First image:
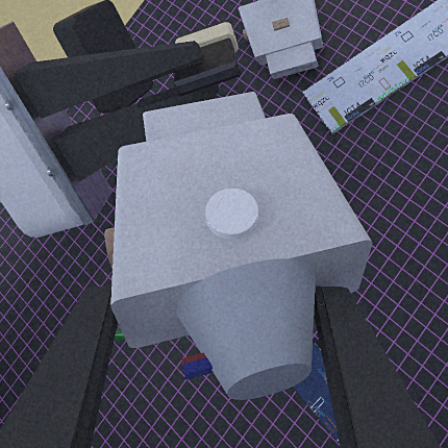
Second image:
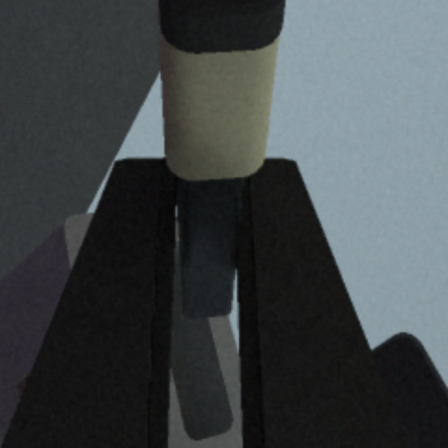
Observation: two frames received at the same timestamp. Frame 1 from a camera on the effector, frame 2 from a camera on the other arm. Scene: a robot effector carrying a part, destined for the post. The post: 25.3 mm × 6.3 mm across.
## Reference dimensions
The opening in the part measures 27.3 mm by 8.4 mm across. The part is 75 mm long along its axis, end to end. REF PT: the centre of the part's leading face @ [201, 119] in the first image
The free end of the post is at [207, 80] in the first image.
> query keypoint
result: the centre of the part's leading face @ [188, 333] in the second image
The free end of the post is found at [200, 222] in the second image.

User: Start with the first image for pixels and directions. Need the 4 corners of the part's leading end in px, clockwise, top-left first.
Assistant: [142, 111], [255, 90], [255, 126], [150, 147]
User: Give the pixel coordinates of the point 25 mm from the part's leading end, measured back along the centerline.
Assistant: [218, 182]
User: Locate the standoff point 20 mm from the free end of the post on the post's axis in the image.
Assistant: [208, 100]
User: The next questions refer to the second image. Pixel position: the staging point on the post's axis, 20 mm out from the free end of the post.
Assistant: [198, 285]
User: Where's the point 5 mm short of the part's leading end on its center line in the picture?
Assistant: [175, 344]
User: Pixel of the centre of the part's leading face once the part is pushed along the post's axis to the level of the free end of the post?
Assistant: [189, 245]
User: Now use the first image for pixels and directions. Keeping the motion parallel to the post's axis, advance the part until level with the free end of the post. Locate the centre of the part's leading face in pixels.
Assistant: [201, 87]
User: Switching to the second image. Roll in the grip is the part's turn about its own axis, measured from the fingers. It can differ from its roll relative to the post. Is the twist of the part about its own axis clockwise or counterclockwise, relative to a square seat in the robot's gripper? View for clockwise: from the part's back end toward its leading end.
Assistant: Counterclockwise
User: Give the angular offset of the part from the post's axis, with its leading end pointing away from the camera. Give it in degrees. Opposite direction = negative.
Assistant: 0
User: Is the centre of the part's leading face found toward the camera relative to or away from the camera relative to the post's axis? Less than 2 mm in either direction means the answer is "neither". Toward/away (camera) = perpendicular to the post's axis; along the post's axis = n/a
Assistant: Toward
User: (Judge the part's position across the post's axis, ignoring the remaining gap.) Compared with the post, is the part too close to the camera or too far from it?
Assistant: Too close
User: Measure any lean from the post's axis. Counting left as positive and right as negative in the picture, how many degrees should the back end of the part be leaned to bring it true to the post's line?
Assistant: -24°
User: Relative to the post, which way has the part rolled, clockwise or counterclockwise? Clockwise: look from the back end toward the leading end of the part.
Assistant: Clockwise
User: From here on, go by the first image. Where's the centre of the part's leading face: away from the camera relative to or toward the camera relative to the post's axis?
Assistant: Away
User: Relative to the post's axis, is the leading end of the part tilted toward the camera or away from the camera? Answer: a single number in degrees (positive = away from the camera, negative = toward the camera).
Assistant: -22
